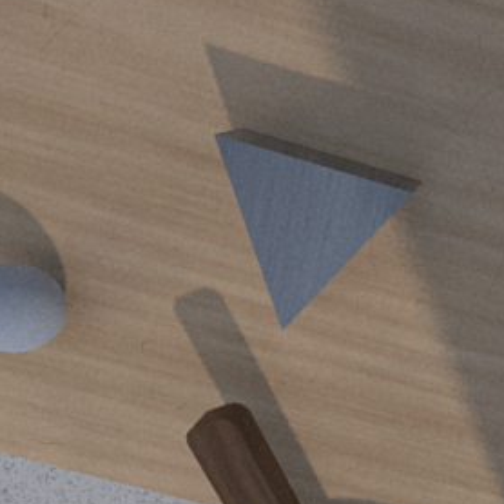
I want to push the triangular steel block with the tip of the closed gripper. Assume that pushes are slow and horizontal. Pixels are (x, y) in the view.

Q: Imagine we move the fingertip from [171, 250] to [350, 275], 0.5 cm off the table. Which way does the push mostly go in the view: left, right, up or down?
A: right

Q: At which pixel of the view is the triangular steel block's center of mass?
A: [313, 215]

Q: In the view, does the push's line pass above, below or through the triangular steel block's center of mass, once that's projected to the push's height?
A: Below it

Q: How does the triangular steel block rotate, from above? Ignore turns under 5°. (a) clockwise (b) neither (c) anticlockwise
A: c
